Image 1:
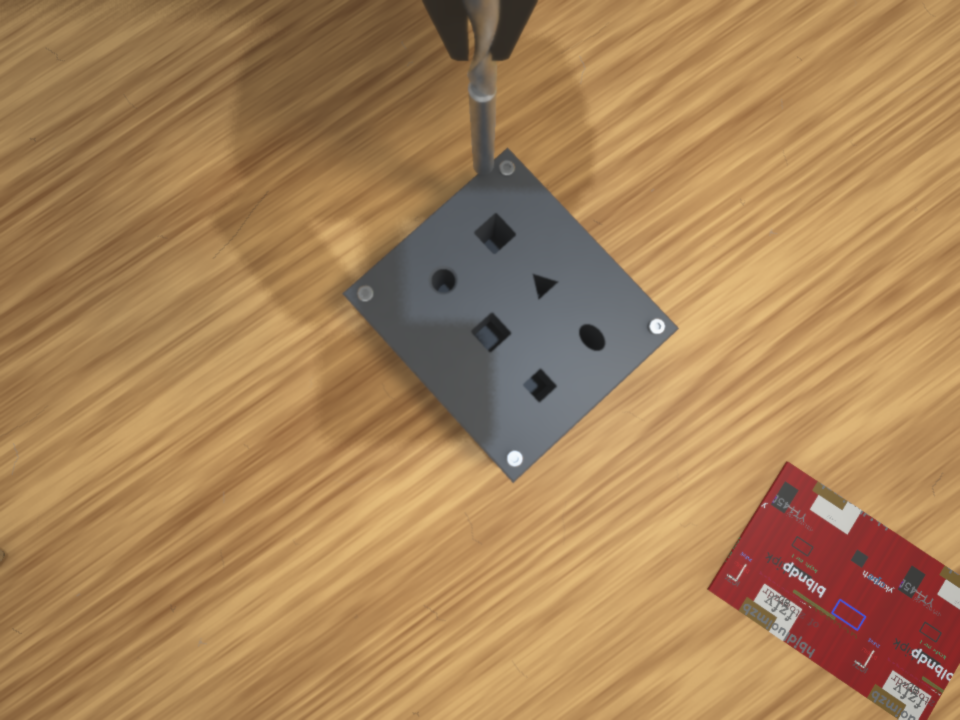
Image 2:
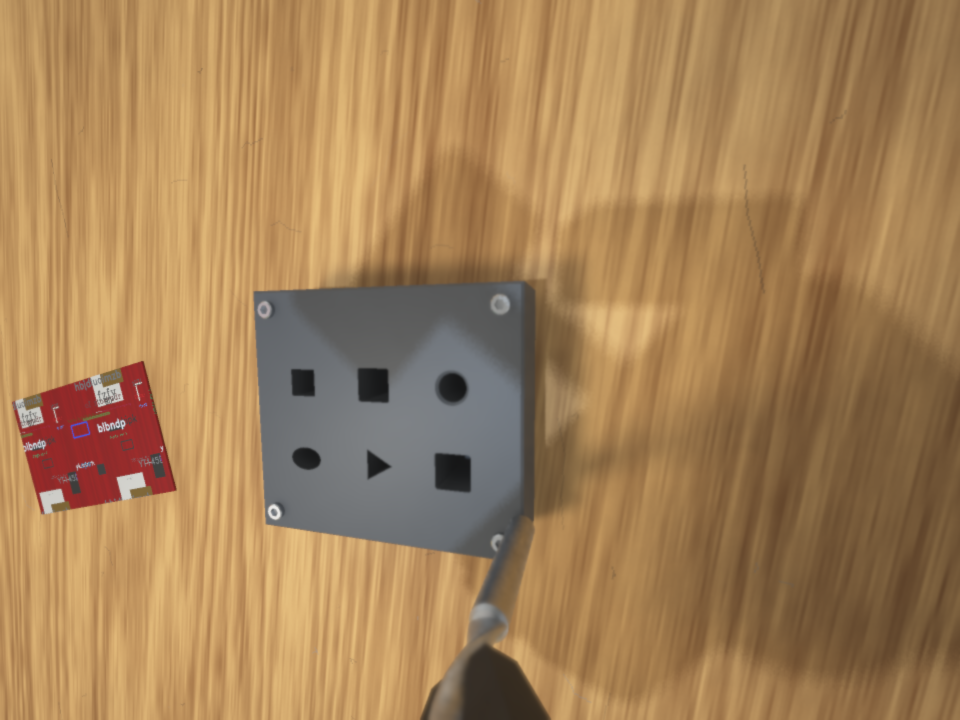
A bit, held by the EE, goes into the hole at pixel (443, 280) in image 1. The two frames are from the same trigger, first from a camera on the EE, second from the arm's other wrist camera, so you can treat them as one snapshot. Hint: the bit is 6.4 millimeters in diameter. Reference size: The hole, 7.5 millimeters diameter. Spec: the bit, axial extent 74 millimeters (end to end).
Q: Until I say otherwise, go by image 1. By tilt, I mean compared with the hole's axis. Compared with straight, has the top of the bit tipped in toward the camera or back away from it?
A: It has tipped 2 degrees in toward the camera.
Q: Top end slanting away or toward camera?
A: toward
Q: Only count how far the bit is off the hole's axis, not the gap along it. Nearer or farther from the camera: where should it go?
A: nearer
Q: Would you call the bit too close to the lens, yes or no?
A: No
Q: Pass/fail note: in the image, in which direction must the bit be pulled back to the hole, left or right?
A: Left
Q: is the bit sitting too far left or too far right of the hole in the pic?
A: too far right
